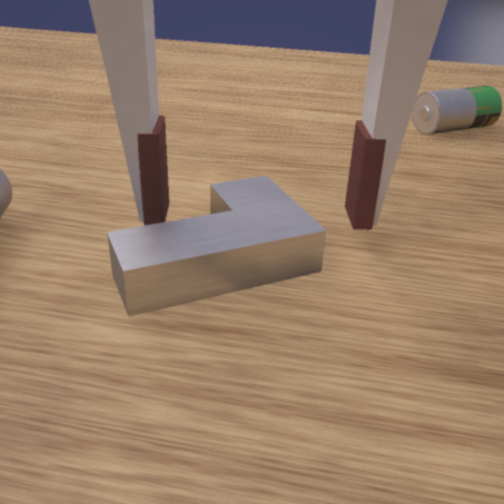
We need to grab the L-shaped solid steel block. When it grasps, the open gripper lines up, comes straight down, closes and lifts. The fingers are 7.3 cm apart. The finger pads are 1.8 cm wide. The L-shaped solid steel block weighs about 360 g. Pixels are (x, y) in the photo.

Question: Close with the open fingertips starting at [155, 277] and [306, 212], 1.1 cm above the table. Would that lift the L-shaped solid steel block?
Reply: No.
